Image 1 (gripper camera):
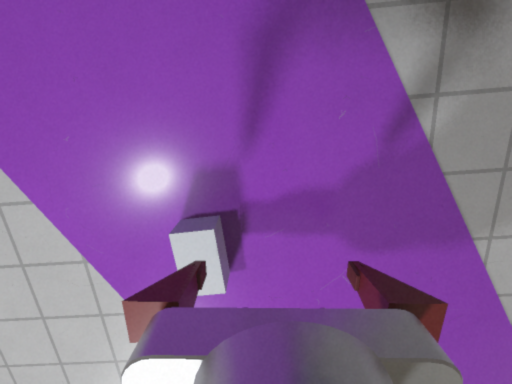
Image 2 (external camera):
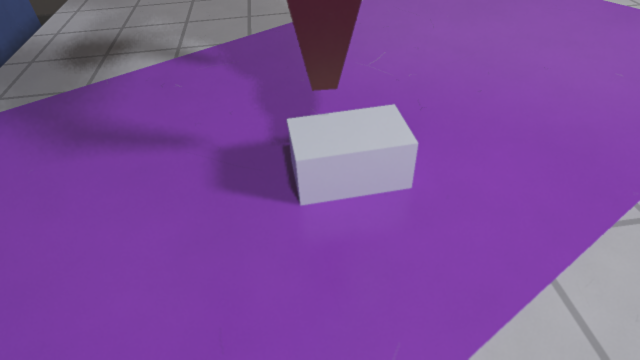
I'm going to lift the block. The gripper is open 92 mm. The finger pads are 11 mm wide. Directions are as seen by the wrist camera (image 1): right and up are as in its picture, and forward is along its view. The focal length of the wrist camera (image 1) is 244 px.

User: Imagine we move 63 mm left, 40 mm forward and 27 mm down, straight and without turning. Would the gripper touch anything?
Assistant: No.

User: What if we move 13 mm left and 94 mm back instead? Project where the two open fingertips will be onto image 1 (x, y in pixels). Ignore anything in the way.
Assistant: (92, 373) and (430, 378)

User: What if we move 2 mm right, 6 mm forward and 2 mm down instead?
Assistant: (210, 268) and (346, 268)

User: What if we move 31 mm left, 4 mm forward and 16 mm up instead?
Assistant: (161, 242) and (297, 242)

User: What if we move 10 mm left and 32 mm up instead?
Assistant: (191, 219) and (331, 219)

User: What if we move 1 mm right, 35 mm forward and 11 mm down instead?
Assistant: (216, 268) and (331, 268)

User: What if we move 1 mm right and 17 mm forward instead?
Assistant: (212, 260) and (339, 260)

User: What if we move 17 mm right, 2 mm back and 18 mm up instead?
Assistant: (232, 241) and (374, 241)
